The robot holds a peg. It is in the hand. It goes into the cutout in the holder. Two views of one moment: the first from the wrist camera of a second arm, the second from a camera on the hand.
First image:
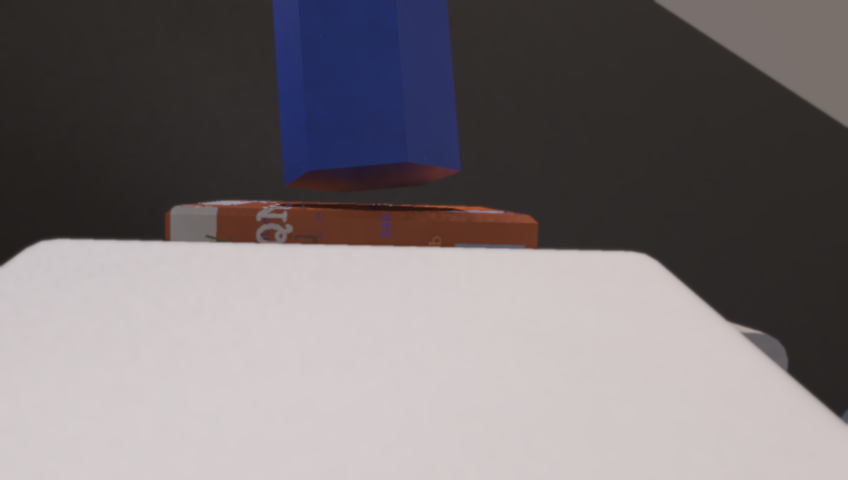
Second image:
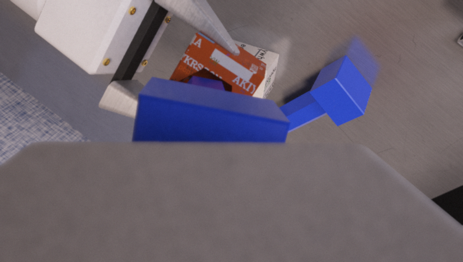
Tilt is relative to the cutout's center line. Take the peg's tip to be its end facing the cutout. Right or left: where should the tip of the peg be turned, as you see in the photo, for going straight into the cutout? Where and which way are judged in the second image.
right

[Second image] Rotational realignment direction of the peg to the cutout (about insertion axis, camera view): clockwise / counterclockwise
clockwise

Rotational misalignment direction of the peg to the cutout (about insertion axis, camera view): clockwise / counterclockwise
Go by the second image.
counterclockwise

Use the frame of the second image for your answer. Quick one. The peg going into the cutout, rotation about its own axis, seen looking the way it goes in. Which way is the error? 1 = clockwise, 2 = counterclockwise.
2
